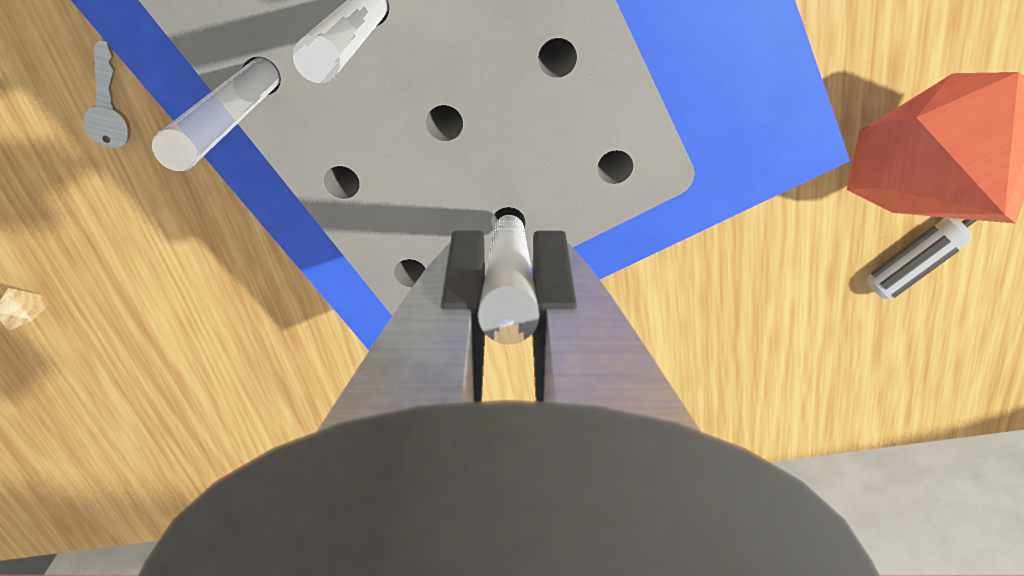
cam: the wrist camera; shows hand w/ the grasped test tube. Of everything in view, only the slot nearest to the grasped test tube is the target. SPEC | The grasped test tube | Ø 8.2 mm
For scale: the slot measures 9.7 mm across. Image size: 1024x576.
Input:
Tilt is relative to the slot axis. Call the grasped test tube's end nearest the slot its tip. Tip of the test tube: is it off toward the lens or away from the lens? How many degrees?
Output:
Away from the lens, 20°
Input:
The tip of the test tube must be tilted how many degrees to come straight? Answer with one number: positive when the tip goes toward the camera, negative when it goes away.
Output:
+20°
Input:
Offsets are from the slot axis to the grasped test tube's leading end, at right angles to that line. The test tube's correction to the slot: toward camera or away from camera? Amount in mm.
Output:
Away from camera, 2 mm.
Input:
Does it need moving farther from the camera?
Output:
Yes.
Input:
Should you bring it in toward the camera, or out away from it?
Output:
Out away from it
